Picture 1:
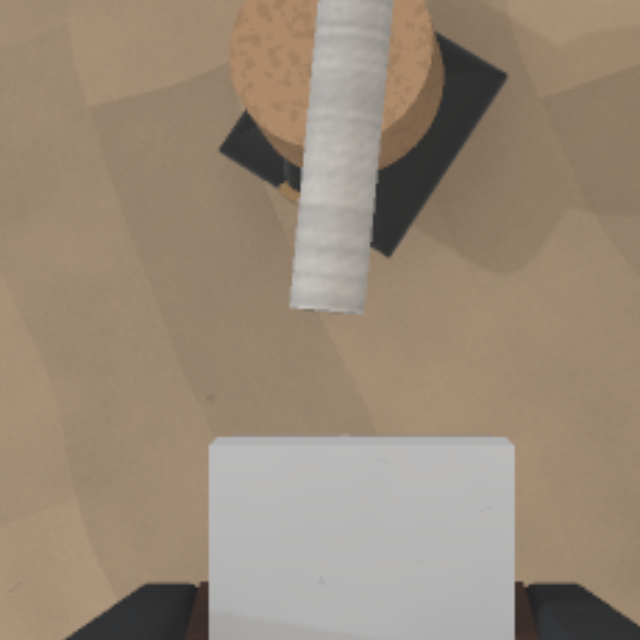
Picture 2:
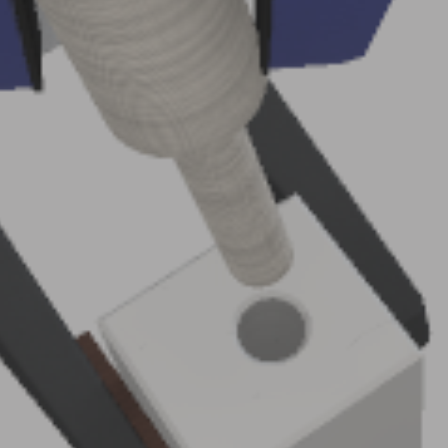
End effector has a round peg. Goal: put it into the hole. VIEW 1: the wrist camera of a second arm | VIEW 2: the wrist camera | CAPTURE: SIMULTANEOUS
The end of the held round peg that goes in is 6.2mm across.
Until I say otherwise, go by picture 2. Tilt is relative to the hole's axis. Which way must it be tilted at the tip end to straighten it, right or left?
left

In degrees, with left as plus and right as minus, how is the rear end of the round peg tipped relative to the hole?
+6°

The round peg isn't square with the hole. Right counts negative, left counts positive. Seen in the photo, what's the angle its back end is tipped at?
6°

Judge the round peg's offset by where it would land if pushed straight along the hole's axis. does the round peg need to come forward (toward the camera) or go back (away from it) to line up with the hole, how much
forward, 2.7 mm

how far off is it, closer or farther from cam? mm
farther, 2.7 mm
